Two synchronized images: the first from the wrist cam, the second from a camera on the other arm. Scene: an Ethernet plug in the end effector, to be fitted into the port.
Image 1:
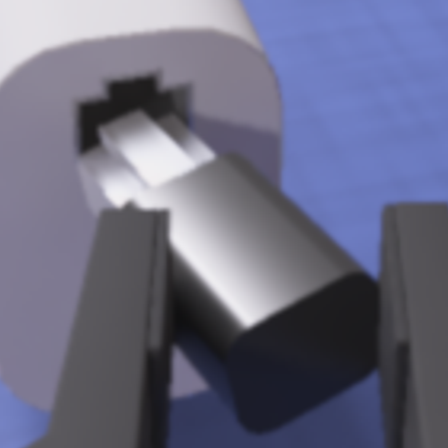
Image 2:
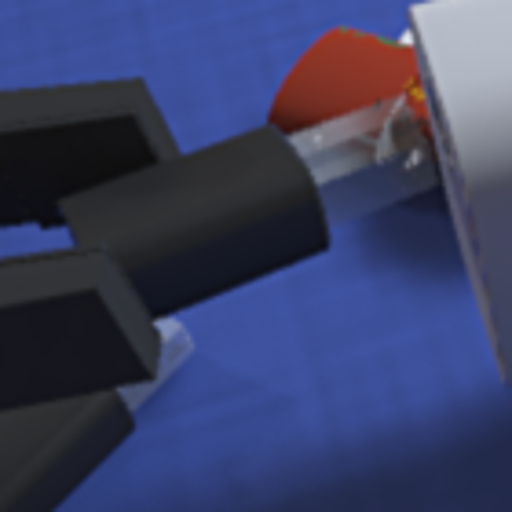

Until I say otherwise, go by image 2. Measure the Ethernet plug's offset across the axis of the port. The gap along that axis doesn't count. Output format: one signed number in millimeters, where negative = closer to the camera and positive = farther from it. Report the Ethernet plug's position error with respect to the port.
3
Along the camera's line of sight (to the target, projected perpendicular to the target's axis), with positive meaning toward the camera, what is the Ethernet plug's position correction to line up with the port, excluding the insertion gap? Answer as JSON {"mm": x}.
{"mm": 3}
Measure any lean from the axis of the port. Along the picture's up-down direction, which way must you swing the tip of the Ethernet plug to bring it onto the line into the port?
Downward
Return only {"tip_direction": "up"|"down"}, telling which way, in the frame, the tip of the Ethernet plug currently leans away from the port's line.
{"tip_direction": "up"}
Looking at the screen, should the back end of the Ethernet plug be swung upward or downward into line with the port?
upward
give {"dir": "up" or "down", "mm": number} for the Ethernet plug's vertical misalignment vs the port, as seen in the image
{"dir": "down", "mm": 1}
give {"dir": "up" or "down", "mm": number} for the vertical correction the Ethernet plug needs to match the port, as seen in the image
{"dir": "up", "mm": 1}
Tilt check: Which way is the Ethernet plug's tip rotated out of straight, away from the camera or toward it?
The tip is rotated 13° away from the camera.
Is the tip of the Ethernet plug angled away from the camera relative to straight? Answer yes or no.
yes
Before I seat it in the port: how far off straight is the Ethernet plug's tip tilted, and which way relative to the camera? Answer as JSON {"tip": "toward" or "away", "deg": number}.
{"tip": "away", "deg": 13}
